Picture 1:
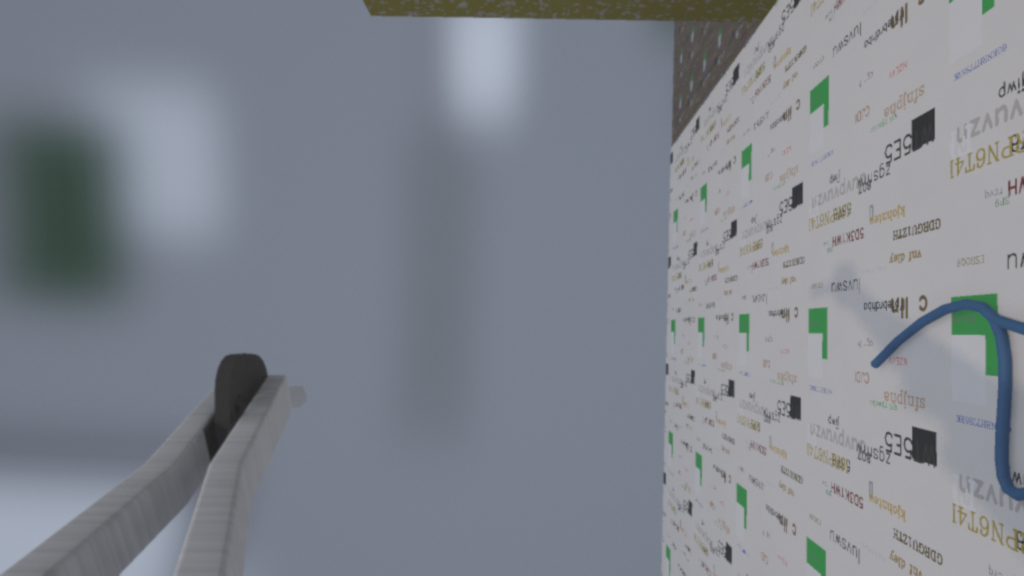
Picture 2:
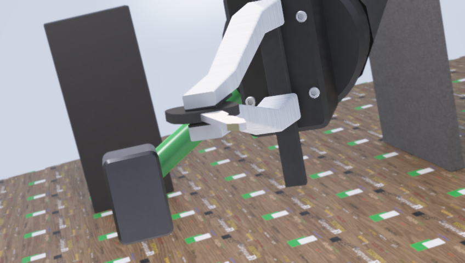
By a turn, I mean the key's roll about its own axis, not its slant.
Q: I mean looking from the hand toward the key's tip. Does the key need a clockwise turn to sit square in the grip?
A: yes
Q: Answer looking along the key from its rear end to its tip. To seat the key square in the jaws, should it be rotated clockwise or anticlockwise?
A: clockwise
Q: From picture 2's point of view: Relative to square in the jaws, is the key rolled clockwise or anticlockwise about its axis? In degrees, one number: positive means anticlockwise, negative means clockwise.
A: -4
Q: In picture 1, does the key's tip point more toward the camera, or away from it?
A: away
